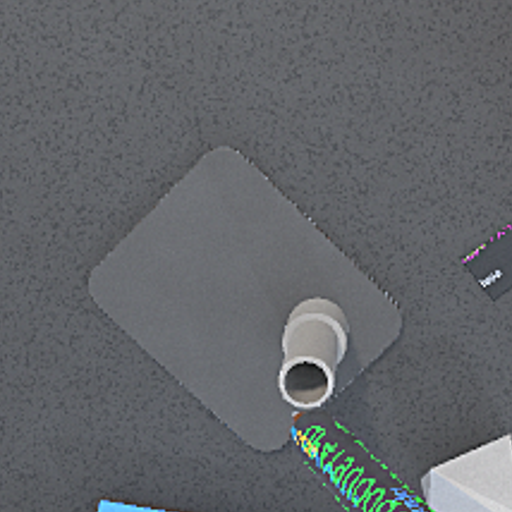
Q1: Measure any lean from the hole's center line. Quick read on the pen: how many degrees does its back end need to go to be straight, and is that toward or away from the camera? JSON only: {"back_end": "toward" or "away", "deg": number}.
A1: {"back_end": "away", "deg": 7}
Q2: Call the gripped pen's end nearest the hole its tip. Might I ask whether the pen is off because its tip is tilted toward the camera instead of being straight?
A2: No
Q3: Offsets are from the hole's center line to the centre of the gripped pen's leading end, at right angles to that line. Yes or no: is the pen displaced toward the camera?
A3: Yes
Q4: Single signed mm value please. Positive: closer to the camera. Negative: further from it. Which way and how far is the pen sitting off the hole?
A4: 6.8
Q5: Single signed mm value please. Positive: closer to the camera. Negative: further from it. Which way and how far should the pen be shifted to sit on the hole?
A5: -6.8
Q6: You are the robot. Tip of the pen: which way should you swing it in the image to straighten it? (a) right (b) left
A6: a
